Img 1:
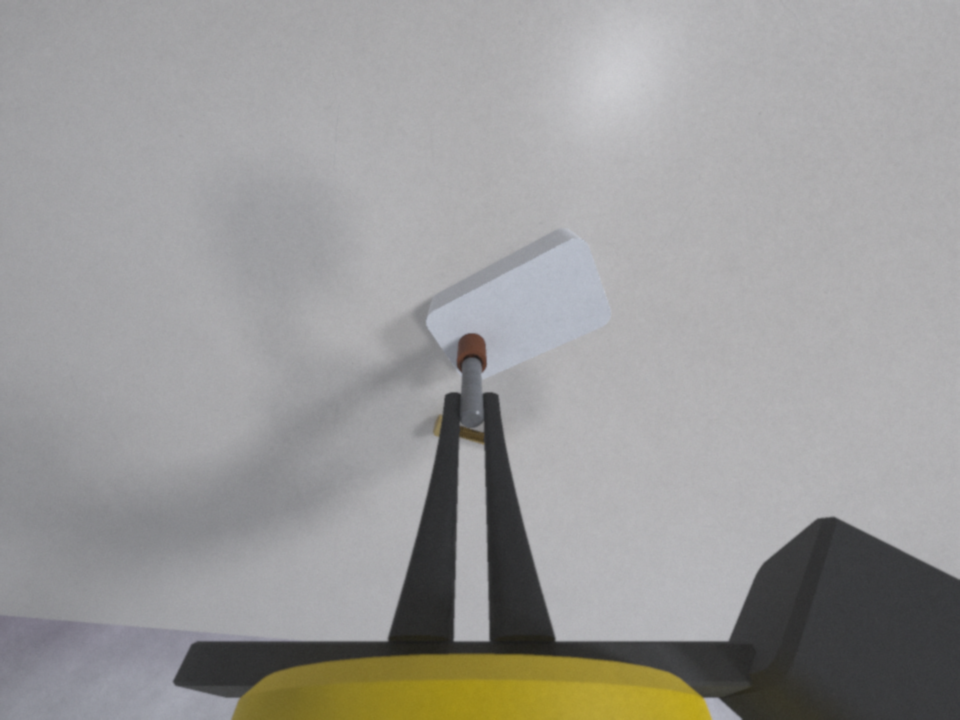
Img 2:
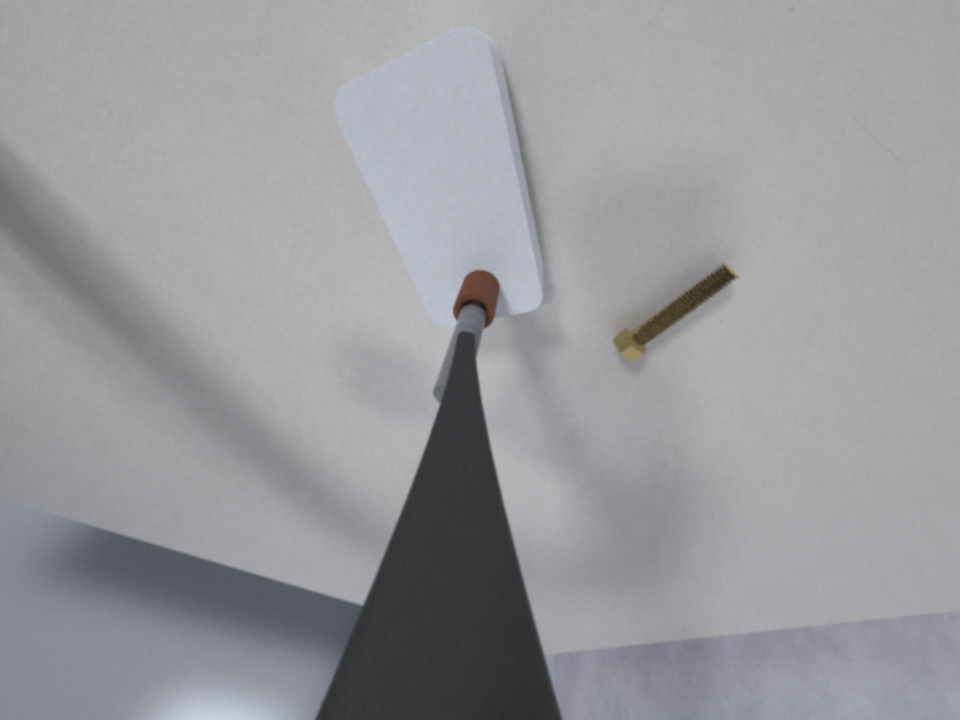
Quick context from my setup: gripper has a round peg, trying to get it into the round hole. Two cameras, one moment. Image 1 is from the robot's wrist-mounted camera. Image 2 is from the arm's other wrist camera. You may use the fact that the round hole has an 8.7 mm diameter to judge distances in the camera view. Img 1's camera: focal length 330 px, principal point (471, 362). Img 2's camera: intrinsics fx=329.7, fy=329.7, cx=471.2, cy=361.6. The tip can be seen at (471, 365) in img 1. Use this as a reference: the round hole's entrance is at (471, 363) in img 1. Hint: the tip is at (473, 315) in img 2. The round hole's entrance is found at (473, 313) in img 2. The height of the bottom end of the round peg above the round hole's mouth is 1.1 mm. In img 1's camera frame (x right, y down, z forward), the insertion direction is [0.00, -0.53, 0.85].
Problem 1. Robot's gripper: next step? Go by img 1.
It's lined up and straight, so push it straight in.
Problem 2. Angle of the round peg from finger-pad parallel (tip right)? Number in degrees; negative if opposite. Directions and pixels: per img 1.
0
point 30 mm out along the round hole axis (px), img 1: (471, 409)
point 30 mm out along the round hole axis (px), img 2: (454, 379)
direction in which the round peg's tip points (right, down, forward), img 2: [0.17, -0.66, 0.73]
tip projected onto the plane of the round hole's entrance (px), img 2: (473, 313)
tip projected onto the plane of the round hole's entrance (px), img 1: (471, 363)
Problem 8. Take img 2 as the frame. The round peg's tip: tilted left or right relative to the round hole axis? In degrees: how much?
0 degrees
